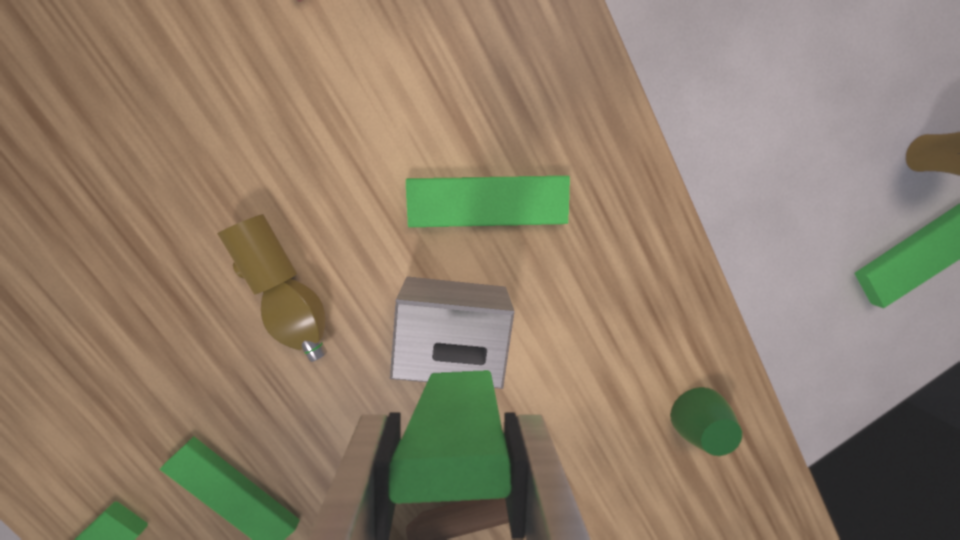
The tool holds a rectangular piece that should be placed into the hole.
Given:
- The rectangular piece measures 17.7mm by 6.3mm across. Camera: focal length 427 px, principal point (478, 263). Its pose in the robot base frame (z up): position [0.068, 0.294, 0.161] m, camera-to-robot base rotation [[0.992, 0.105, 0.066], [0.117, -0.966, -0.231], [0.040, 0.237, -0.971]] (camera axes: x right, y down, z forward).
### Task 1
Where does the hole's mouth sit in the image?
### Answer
(459, 354)
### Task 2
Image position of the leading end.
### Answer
(460, 382)
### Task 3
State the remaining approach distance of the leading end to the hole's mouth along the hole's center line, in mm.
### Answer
21.8 mm
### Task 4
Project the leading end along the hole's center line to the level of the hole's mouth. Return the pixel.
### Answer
(460, 349)
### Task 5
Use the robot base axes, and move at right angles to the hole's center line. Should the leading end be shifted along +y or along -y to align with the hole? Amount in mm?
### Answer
1.7 mm -y
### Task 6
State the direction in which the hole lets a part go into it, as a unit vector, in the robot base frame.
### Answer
[0.00, 0.00, -1.00]
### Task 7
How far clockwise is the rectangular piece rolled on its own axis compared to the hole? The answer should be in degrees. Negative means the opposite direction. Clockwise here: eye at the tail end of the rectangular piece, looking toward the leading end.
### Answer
-9
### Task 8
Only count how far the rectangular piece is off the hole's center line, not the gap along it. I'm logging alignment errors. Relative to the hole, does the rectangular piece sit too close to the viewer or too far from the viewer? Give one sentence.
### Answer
It sits too close to the viewer.
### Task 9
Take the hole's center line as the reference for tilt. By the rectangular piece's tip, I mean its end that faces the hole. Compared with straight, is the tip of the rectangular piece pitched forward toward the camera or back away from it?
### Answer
The tip is pitched back away from the camera.
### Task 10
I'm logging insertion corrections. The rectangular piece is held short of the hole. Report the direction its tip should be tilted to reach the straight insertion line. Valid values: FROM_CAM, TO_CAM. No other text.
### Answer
TO_CAM
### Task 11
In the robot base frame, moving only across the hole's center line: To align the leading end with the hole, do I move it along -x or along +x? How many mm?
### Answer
0.2 mm -x
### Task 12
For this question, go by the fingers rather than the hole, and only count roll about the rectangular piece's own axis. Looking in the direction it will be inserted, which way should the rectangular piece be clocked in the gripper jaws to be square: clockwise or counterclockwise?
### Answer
Clockwise
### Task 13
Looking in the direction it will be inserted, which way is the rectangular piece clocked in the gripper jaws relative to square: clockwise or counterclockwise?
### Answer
Counterclockwise
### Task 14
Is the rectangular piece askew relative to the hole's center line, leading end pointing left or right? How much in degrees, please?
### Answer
2° right
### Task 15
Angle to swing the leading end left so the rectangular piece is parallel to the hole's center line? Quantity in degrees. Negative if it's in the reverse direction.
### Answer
+2
